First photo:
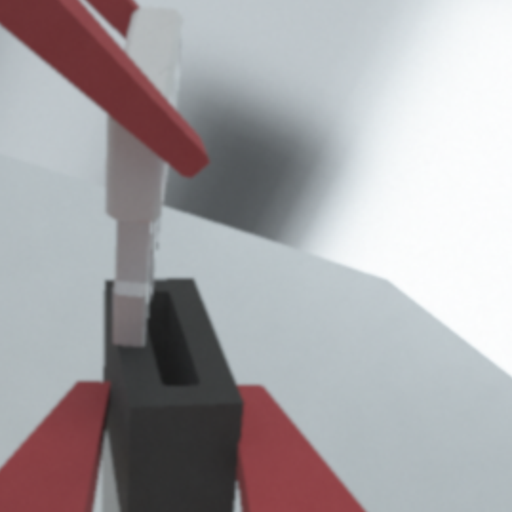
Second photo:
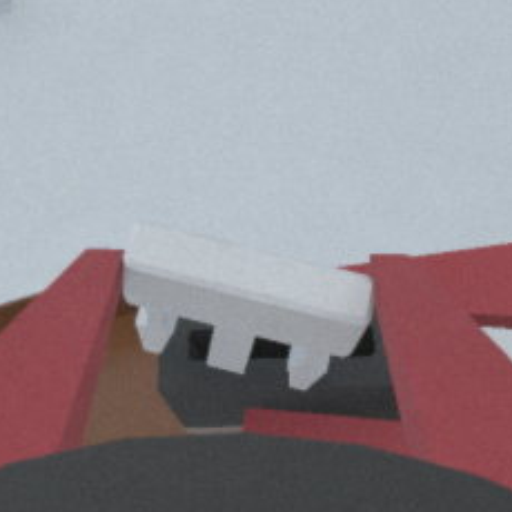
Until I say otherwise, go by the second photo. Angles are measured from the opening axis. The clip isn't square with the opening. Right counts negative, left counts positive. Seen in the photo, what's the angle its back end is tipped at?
-12°
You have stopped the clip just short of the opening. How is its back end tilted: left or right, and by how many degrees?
Right, 12°
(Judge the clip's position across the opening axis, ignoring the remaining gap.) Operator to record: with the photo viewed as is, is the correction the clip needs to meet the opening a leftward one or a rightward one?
Rightward
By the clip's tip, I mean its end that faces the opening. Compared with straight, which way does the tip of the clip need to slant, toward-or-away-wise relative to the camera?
Toward the camera
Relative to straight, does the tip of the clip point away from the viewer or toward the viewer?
away
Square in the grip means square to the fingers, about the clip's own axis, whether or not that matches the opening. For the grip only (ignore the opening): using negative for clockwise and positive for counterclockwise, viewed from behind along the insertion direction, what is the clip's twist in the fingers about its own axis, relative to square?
-12°
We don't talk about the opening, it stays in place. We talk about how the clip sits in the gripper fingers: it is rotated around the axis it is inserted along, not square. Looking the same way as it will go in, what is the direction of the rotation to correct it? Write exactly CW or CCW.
CCW
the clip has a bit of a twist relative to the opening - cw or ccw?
cw
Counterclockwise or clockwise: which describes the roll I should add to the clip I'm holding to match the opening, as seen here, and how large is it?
Counterclockwise, 12°.
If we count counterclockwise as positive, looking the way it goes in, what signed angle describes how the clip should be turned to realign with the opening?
12°
